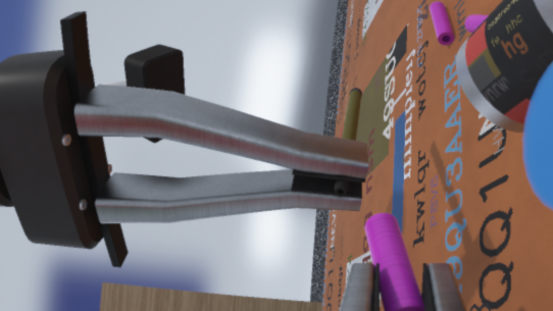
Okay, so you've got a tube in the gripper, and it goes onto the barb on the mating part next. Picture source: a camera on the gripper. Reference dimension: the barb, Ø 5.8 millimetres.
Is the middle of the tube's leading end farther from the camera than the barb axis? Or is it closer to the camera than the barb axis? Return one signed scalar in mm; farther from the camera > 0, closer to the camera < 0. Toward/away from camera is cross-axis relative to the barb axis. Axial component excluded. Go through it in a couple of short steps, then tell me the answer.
Leading end at (381, 225), barb at (340, 192)
Gap along the axis ≈ 24.3 mm
Pushed straight on, it lands at (381, 187)
Its miss has a component of 8.0 px closer to the camera
Scale that way ≈ 2.07 px/mm
Offset = 8.0 / 2.07 = 3.9 mm
Final answer: -3.9

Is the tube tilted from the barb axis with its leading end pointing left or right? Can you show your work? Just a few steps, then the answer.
Leading end at (381, 225)
30 mm back along its center line: (398, 288)
If it were straight, that would be at (380, 287)
The difference has a component of 18.5 px right
At about 3.28 px/mm, that's 18.5 / 3.28 = 5.6 mm
Its back end leans asin(5.6 / 30) = 11° that way, so its leading end points left
Final answer: Left

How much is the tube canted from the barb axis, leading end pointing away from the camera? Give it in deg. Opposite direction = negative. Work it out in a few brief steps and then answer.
Leading end at (381, 225)
30 mm back along its center line: (398, 288)
If it were straight, that would be at (380, 287)
The difference has a component of 0.7 px farther from the camera
At about 2.27 px/mm, that's 0.7 / 2.27 = 0.3 mm
Its back end leans asin(0.3 / 30) = 1° that way, so its leading end points closer to the camera
Final answer: -1

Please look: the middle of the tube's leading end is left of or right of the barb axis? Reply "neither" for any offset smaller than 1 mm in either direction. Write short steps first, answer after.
Leading end at (381, 225), barb at (340, 192)
Gap along the axis ≈ 24.3 mm
Pushed straight on, it lands at (381, 187)
Its miss has a component of 40.6 px right
Scale that way ≈ 2.51 px/mm
Offset = 40.6 / 2.51 = 16.2 mm
Final answer: Right
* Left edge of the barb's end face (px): (335, 191)
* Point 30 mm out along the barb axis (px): (333, 240)
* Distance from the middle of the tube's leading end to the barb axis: 16.7 mm
